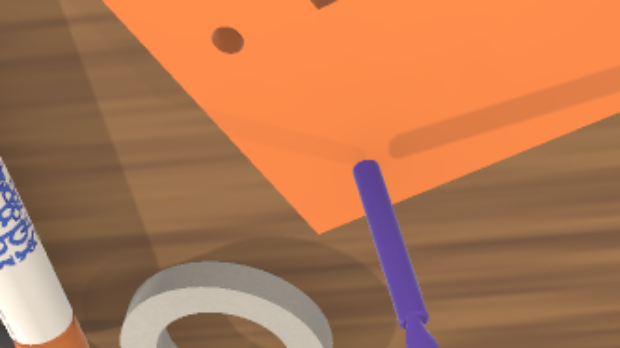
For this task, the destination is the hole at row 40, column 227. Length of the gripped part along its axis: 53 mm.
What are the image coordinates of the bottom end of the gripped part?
[365, 167]
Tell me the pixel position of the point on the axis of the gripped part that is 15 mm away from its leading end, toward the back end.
[395, 261]
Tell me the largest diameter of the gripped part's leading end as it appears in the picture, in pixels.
28 px
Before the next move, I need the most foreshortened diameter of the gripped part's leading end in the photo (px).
19 px
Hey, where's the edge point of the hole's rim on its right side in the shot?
[243, 44]
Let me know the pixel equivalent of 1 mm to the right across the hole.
9.5
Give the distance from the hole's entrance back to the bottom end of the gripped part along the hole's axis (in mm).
2 mm
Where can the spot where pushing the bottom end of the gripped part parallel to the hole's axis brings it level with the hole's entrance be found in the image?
[367, 158]
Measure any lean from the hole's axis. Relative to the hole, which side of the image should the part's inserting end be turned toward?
Right
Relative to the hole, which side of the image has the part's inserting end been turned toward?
Left
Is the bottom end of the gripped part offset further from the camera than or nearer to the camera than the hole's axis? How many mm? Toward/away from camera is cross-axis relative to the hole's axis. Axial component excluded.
Further, 11 mm
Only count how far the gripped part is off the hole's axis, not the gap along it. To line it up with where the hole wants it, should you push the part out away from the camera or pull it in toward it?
Pull in
